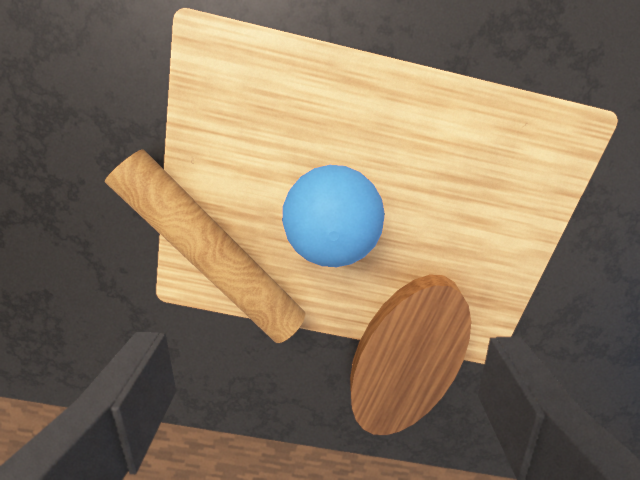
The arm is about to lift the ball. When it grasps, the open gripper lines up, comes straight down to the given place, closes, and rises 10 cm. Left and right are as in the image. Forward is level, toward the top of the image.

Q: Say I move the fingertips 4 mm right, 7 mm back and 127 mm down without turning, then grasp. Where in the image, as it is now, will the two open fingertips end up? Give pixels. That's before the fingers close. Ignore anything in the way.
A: (258, 228) and (410, 229)

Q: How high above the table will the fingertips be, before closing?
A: 59 mm

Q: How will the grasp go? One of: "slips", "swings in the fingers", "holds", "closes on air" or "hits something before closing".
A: slips
